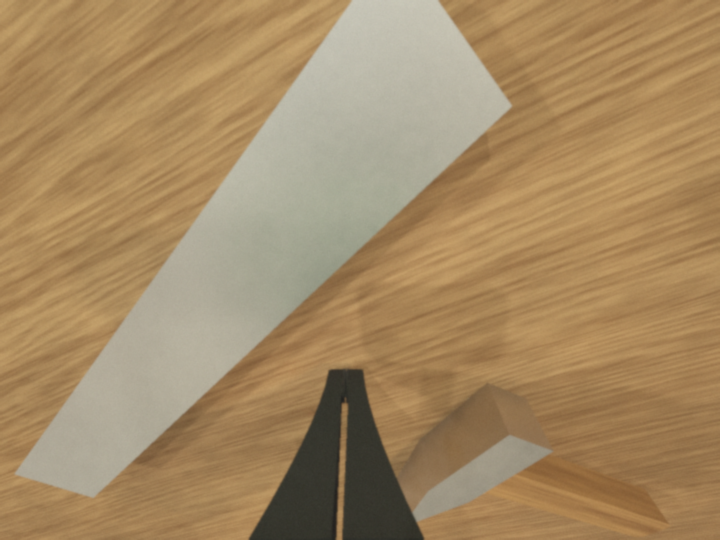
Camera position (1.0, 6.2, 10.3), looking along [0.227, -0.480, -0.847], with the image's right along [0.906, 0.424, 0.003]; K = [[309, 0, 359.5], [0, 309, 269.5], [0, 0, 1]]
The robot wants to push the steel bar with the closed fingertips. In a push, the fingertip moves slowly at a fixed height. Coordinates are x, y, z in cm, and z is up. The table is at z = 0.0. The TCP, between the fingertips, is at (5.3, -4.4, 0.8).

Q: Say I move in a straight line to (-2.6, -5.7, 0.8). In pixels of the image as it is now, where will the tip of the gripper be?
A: (158, 338)

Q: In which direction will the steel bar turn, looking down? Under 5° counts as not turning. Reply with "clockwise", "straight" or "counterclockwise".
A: straight

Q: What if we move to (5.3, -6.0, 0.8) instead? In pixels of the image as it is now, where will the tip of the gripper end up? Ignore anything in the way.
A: (332, 392)
